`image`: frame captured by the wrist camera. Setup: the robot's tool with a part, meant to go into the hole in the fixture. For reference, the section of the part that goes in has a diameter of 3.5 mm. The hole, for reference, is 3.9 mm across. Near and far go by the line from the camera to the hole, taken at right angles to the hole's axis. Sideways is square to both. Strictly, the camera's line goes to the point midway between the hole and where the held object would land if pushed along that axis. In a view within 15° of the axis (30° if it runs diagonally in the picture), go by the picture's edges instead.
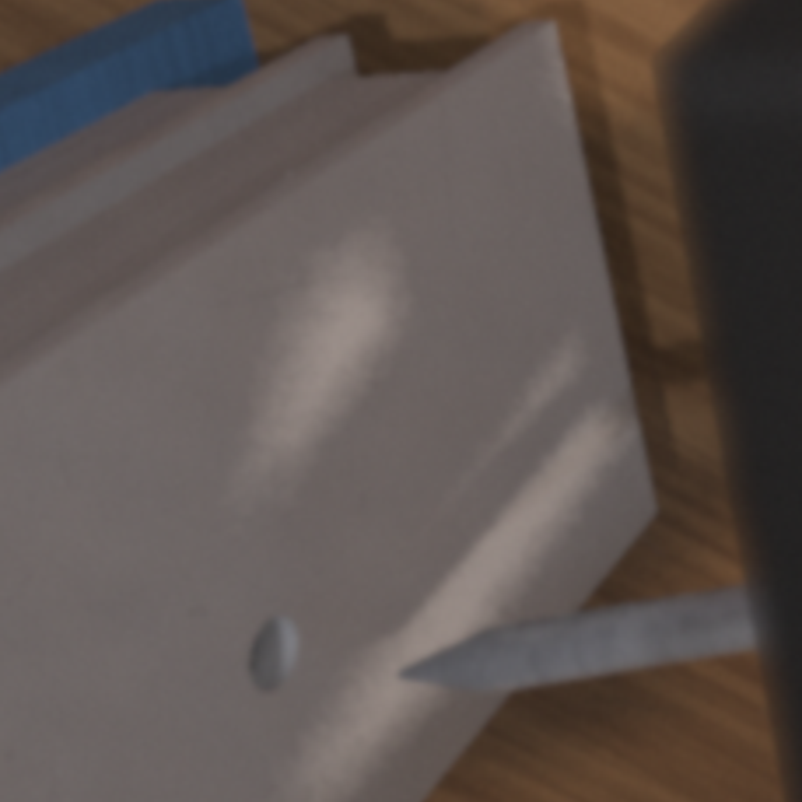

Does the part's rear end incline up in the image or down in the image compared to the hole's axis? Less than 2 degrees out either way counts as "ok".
Up
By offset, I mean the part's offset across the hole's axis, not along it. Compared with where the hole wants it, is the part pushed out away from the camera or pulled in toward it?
Pushed out
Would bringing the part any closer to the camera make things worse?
No
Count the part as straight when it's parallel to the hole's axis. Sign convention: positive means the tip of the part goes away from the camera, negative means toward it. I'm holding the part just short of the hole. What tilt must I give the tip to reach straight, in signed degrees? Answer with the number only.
-3
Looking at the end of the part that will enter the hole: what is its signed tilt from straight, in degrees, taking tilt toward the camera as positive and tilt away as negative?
-3°
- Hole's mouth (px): (273, 653)
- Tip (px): (401, 674)
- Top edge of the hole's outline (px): (280, 615)
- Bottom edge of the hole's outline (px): (267, 691)
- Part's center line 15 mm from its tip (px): (656, 632)
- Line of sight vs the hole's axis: 56 degrees
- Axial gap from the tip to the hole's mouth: 4.5 mm
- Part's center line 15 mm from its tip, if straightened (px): (662, 658)
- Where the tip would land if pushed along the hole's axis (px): (322, 679)
